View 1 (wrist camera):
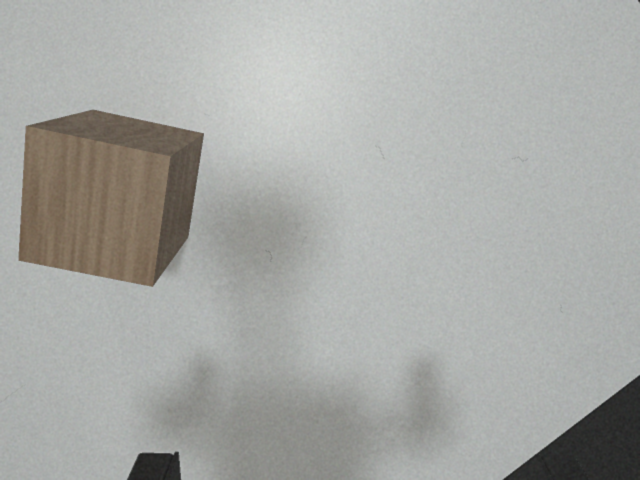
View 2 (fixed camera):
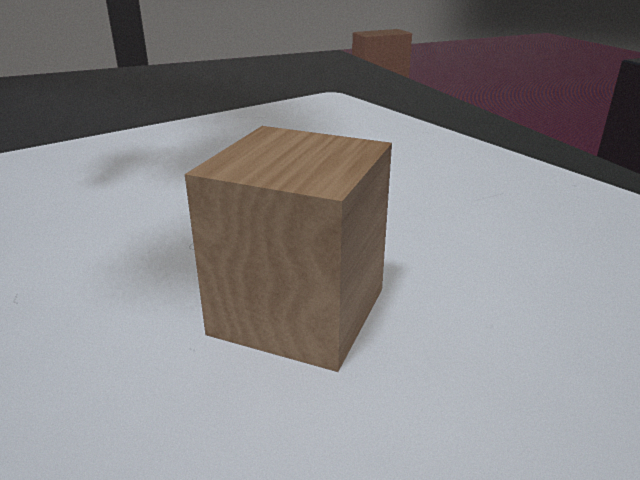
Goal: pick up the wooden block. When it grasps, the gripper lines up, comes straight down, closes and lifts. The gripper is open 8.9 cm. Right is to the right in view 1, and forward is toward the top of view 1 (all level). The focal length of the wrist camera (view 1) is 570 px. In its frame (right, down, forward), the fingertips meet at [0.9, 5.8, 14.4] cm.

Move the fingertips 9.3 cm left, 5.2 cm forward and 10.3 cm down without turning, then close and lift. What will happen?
It's held firmly, and lifts cleanly.

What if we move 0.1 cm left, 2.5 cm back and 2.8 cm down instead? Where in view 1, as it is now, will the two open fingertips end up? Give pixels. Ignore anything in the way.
[205, 473] and [489, 475]

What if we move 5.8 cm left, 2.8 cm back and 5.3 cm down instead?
[59, 430] and [308, 431]

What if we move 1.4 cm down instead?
[192, 433] and [514, 435]

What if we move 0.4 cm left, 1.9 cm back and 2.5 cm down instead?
[189, 462] and [481, 463]

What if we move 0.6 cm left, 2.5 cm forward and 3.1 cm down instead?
[179, 323] and [484, 325]

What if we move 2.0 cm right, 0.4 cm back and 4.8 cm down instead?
[273, 378] and [537, 379]

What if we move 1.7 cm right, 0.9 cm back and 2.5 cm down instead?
[258, 435] and [555, 437]
